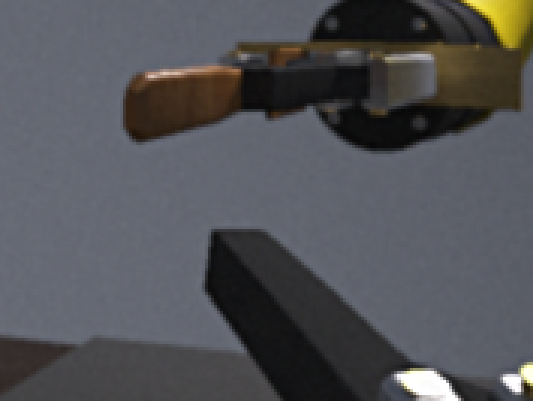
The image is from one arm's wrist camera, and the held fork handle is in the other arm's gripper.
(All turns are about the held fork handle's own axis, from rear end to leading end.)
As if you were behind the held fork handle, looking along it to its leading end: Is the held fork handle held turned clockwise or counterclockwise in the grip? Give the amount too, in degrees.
5° counterclockwise

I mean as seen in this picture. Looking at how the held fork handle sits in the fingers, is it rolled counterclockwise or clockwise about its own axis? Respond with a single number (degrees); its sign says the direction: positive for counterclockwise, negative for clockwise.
-5

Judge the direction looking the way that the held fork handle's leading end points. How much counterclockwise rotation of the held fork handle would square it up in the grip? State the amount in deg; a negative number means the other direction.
-5

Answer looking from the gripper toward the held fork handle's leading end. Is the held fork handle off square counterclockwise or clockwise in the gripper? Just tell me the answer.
counterclockwise

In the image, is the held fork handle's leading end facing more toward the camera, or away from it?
toward
